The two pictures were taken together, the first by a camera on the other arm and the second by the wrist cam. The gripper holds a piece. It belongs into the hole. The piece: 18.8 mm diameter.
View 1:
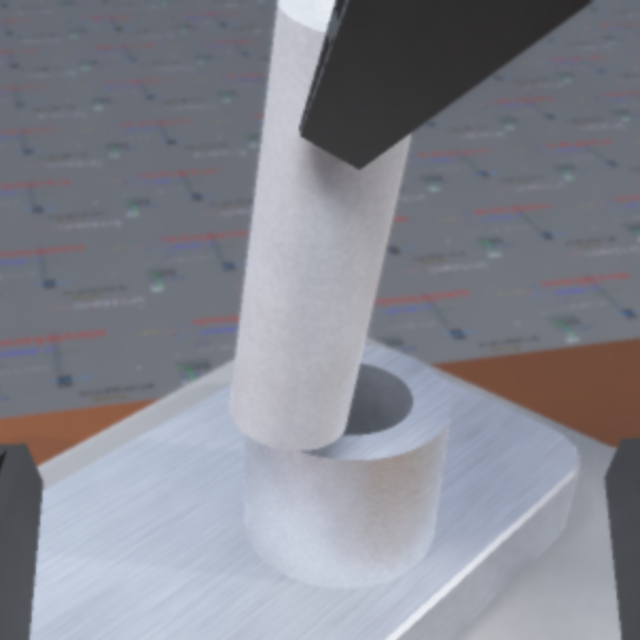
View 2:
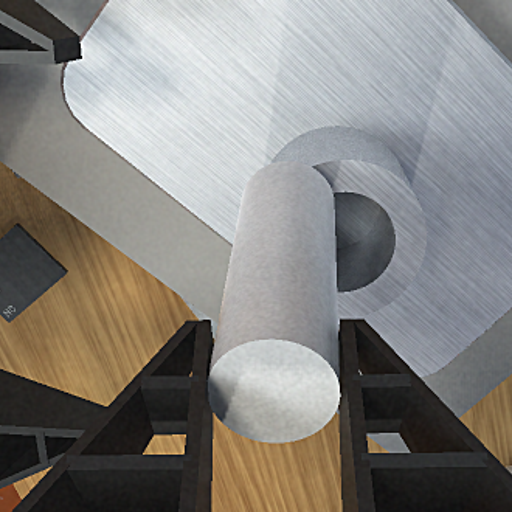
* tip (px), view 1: (288, 412)
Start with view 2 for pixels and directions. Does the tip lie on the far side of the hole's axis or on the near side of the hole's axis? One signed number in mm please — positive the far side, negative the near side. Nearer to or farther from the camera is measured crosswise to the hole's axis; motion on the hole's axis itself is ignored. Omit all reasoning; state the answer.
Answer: -11.7
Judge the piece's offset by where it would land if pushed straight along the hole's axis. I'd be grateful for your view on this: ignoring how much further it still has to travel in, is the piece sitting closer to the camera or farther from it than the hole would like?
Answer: closer
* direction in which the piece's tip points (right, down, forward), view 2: [0.05, -0.61, 0.79]
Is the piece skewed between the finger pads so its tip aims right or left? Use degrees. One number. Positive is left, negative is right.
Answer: -3
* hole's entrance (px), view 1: (347, 396)
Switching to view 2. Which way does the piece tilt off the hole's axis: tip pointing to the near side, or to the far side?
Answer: near side
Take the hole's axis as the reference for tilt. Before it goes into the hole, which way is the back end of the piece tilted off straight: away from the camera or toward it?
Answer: The back end is tilted 6° away from the camera.
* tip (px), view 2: (287, 205)
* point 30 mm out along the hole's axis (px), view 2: (355, 305)
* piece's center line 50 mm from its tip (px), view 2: (276, 352)
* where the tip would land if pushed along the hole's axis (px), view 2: (287, 198)
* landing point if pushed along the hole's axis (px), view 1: (288, 435)
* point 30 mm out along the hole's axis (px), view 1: (357, 231)
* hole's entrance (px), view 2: (342, 243)
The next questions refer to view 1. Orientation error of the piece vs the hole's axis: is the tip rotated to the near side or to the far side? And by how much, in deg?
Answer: far side, 3°
